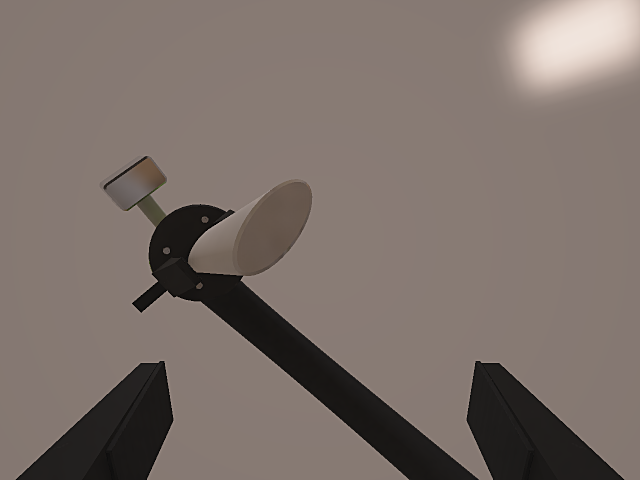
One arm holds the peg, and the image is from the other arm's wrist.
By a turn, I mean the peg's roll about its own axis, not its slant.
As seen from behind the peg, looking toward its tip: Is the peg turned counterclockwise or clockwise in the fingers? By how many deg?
Clockwise, 11°
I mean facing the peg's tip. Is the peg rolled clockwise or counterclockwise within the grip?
Counterclockwise
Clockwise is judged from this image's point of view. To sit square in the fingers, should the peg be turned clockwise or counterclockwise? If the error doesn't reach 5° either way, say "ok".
Clockwise
